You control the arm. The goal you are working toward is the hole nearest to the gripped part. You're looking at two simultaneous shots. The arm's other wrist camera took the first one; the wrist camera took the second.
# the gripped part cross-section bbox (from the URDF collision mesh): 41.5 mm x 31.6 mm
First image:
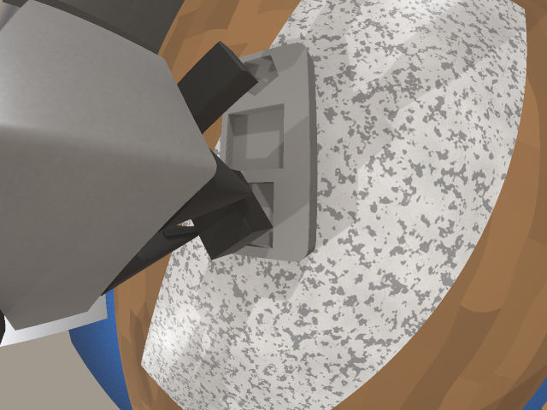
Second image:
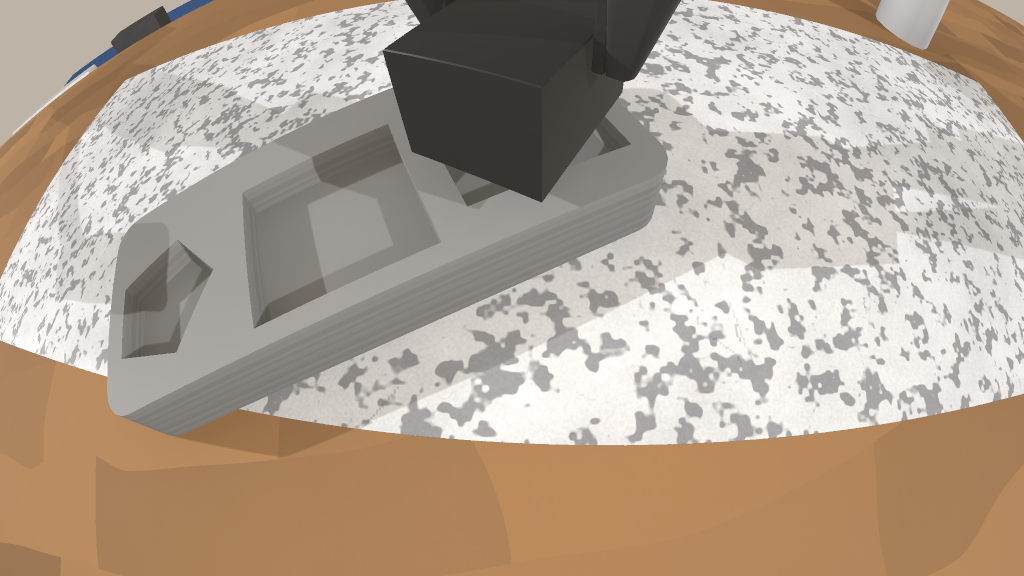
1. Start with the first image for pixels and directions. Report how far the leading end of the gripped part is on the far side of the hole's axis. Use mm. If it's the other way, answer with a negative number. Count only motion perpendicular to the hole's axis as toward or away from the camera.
4.5
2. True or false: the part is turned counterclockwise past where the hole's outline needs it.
True
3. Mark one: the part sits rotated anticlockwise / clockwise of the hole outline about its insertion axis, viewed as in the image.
anticlockwise
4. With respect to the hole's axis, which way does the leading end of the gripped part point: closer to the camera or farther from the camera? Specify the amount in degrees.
0°
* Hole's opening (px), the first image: (250, 214)
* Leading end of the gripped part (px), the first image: (238, 212)
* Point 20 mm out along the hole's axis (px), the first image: (233, 215)
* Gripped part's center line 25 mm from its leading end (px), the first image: (213, 213)
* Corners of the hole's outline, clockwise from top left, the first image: (231, 183), (274, 181), (272, 248), (230, 243)
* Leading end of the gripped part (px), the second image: (523, 117)
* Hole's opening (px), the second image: (522, 131)
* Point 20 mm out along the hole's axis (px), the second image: (517, 63)
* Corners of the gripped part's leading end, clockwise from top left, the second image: (412, 152), (510, 60), (622, 93), (541, 203)
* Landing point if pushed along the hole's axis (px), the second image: (525, 144)
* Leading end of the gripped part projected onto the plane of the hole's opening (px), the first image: (245, 211)
